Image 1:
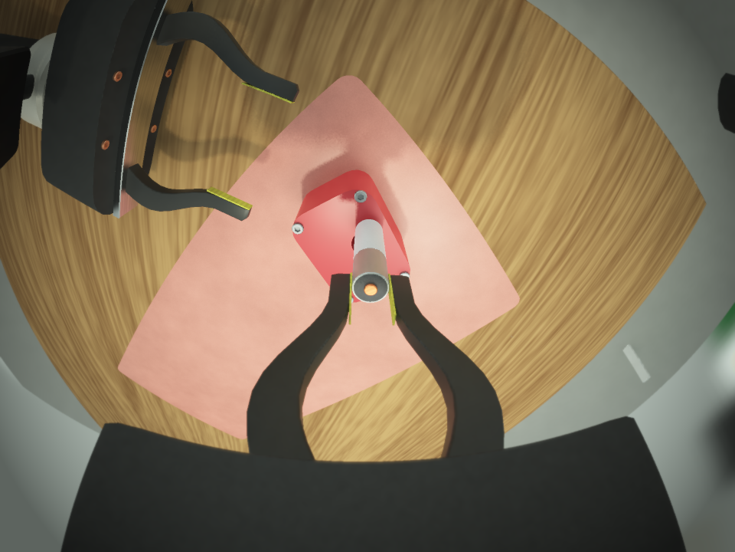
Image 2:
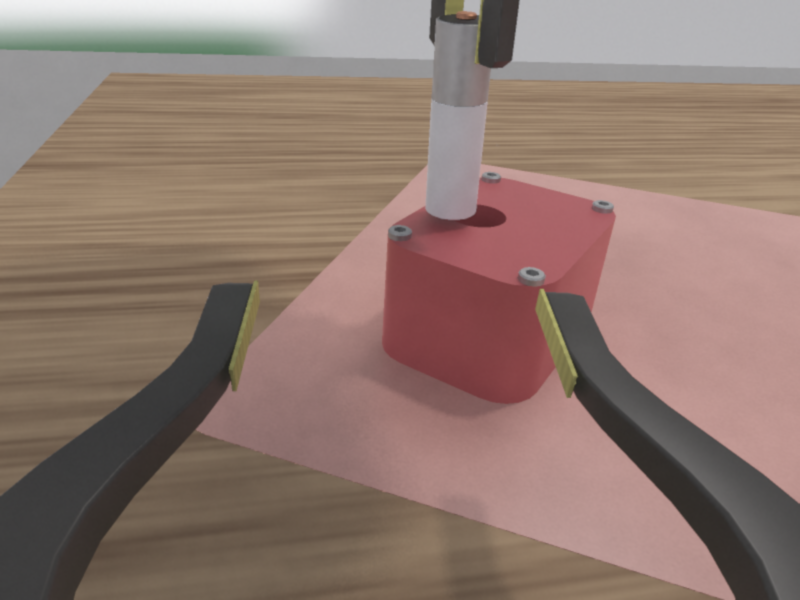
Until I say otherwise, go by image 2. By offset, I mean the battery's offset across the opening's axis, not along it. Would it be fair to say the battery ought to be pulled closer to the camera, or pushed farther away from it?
pushed

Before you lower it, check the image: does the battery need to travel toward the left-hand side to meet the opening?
No

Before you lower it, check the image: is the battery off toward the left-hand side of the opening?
Yes

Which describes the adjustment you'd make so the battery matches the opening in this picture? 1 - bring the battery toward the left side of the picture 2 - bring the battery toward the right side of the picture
2

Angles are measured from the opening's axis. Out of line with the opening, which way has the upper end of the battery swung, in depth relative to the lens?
Toward the lens

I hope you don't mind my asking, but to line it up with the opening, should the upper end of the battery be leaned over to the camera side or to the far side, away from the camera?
Far side

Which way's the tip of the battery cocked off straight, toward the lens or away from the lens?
Away
